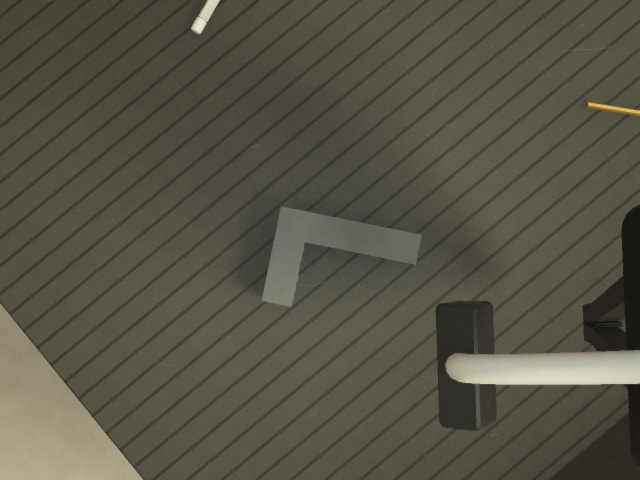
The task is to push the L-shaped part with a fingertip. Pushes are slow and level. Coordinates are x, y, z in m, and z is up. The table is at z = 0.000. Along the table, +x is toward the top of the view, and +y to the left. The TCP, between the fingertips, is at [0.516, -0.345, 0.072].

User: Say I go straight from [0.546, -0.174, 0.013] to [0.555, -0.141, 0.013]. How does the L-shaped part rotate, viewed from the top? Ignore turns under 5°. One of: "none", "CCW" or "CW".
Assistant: CW
